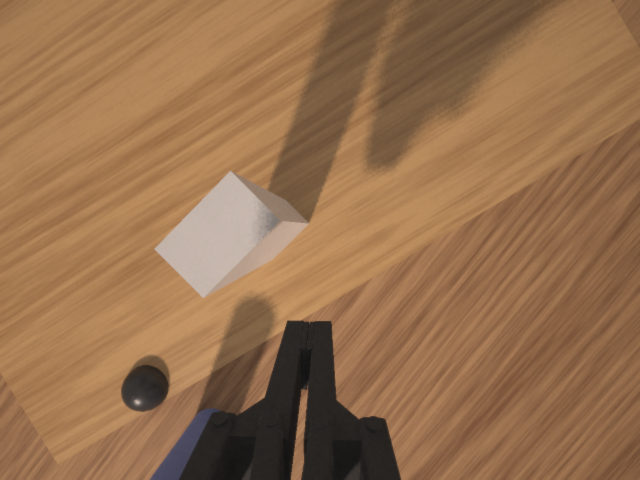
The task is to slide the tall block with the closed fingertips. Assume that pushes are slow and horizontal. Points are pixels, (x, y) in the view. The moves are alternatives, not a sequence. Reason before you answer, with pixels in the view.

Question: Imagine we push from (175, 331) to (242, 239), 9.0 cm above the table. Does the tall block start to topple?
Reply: Center of mass: (259, 231)
The push is 9.0 cm up, and the edge of the base is 1.8 cm past the center of mass.
Tipping takes table friction over about 0.2, and most tables have more.
Answer: Yes

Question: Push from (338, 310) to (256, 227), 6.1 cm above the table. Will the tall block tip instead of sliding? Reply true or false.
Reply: Center of mass: (259, 231)
The push is 6.1 cm up, and the edge of the base is 1.1 cm past the center of mass.
Tipping takes table friction over about 0.2, and most tables have more.
Answer: true
